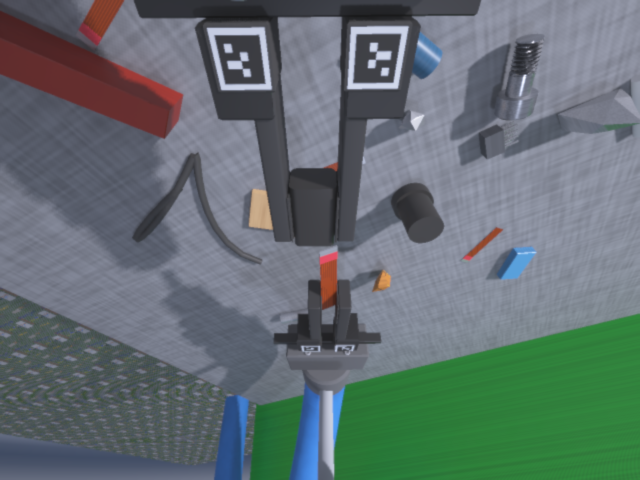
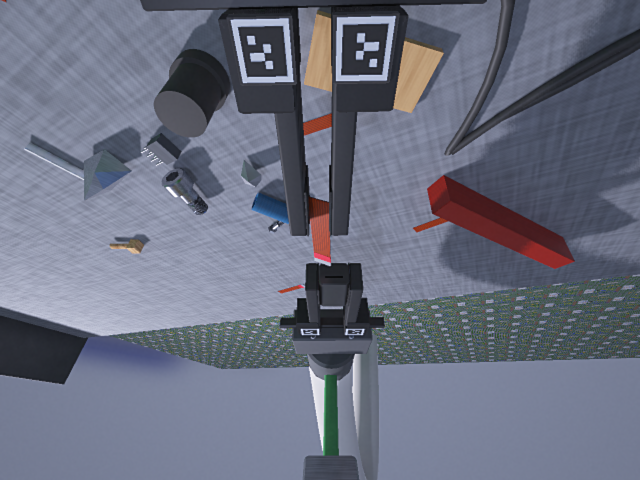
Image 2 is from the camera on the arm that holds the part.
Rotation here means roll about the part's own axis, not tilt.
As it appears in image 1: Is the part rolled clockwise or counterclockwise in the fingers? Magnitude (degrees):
23 degrees counterclockwise
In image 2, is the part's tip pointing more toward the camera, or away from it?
away
